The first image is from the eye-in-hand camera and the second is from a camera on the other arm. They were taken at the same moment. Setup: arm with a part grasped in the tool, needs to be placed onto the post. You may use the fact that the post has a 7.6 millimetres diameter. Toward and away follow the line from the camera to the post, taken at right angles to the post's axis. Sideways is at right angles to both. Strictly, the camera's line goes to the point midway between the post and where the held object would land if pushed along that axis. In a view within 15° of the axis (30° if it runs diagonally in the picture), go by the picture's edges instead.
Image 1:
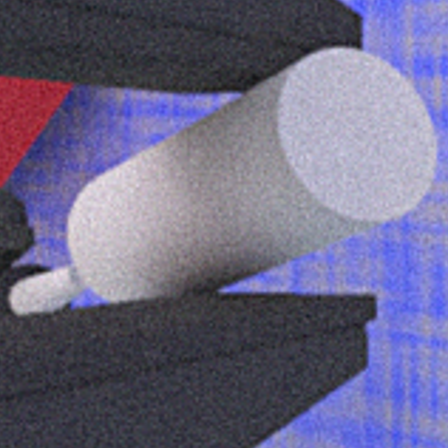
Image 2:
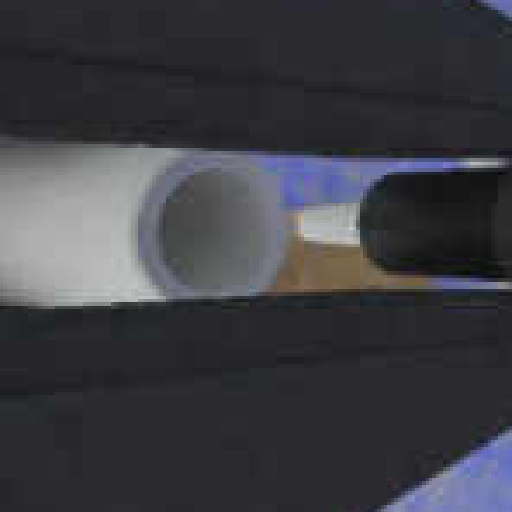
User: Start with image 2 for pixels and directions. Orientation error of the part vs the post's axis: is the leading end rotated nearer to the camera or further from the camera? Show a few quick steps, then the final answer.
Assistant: Leading end at (215, 231)
20 mm back along its center line: (13, 222)
If it were straight, that would be at (35, 230)
The difference has a component of 21.8 px nearer to the camera
At about 14.2 px/mm, that's 21.8 / 14.2 = 1.5 mm
Its rear end leans asin(1.5 / 20) = 4° that way, so its leading end points further from the camera
Final answer: further
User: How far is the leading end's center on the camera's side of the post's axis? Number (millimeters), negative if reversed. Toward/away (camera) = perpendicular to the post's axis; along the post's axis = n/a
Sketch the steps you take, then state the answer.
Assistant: Image 2: leading end at (215, 231), post at (312, 224)
Image 1: leading end at (145, 240), post at (81, 276)
Let g be the gap along the axis, d the offset away from image 2's camera, and s the offset downward in image 2
s ≈ 0.5 mm
In image 2 it looks 5.9 mm out along the axis: 0.62 g - 0.78 d = 5.9
In image 1 it looks 5.4 mm out along the axis: 0.52 g + 0.79 d + 0.33 s = 5.4
Solving: g = 9.8 mm, d = 0.2 mm
Final answer: -0.2
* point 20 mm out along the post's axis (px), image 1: (215, 211)
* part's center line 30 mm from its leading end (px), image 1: (354, 137)
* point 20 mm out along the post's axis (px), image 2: (117, 224)
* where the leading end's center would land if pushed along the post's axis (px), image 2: (314, 231)
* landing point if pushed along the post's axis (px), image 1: (82, 270)
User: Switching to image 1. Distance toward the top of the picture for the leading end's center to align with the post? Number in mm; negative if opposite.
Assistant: -0.4
